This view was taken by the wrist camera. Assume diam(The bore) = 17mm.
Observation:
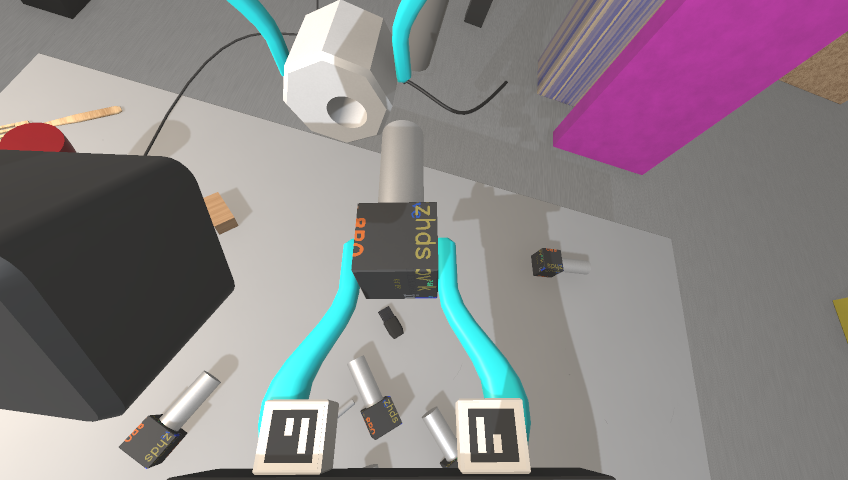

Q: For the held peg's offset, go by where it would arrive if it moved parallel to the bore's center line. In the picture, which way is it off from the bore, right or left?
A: right
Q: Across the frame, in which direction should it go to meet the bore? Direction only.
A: left
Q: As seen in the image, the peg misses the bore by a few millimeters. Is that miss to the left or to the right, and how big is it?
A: To the right, 24.3 mm
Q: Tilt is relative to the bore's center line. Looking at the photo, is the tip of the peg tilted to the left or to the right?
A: To the left.
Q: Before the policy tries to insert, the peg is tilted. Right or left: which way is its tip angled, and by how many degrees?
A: Left, 5.7 degrees
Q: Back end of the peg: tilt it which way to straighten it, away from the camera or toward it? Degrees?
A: Away from the camera, 1.9°
